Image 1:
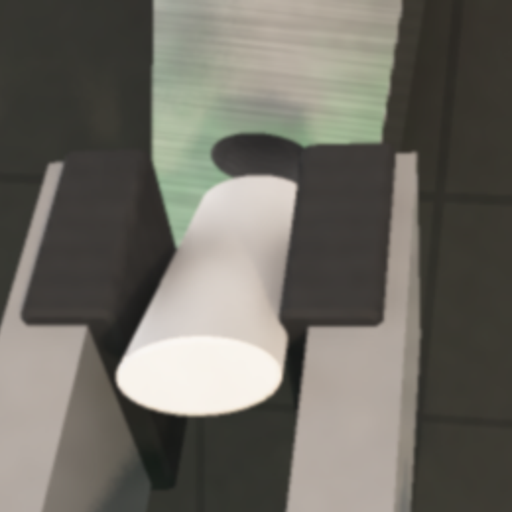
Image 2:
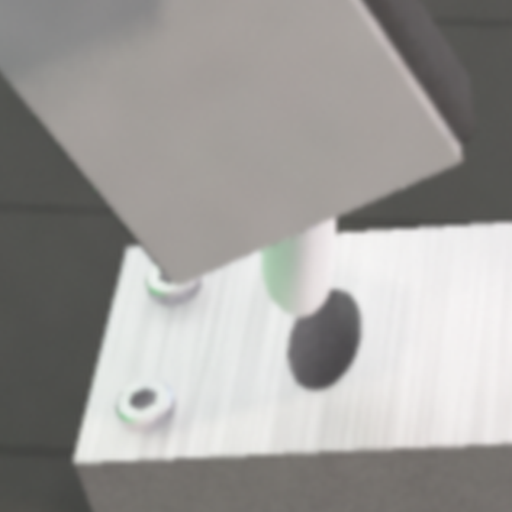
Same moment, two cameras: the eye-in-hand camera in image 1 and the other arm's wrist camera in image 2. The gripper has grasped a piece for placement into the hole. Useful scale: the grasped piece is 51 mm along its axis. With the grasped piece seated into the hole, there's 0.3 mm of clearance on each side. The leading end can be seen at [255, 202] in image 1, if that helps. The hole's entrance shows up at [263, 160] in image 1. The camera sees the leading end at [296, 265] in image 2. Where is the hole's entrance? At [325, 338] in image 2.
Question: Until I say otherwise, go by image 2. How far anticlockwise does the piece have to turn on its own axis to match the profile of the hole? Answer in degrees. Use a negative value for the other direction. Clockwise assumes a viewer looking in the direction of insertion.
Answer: -9
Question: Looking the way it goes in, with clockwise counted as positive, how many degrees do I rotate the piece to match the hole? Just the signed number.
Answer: +9
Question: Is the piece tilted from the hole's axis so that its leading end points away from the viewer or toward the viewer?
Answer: Away
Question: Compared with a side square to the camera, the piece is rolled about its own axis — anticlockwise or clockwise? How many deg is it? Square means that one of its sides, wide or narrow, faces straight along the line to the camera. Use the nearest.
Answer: 4° anticlockwise
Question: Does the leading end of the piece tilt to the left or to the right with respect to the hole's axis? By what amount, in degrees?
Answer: 12° left
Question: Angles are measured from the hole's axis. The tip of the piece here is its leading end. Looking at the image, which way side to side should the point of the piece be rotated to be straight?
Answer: Right
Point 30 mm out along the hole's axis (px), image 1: [217, 297]
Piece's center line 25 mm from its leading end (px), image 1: [233, 270]
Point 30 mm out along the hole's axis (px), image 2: [251, 71]
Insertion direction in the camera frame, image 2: [0.20, 0.73, 0.66]
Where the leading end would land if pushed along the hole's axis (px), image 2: [317, 343]
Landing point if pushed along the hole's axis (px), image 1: [267, 165]
